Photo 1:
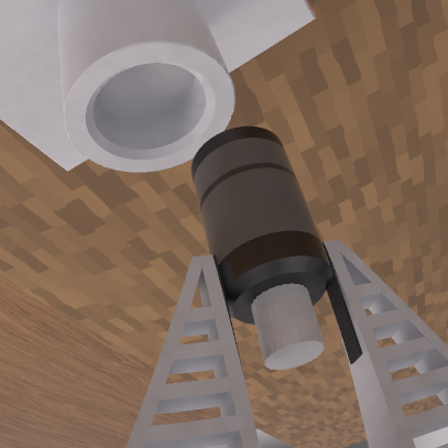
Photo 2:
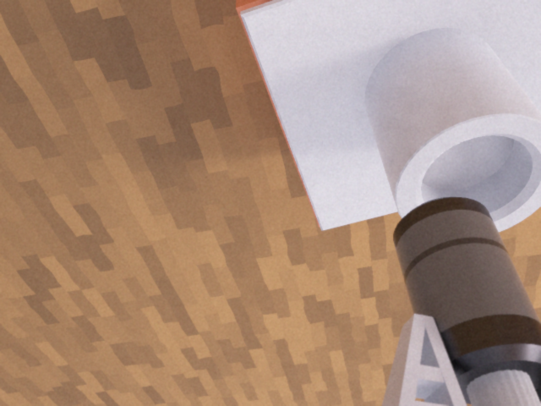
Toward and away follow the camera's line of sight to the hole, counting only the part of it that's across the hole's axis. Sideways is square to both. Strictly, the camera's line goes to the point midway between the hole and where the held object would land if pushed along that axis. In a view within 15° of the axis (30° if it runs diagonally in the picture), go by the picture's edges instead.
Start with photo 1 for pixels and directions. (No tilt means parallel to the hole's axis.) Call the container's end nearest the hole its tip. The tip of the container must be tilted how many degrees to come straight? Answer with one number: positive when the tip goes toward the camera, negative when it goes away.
+3°

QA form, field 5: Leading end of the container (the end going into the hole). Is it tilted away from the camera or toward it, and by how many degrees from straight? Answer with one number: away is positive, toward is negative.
3°

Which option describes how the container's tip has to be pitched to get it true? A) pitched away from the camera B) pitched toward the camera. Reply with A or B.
B

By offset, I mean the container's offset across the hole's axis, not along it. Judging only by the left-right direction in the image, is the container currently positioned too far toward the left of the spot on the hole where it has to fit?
No
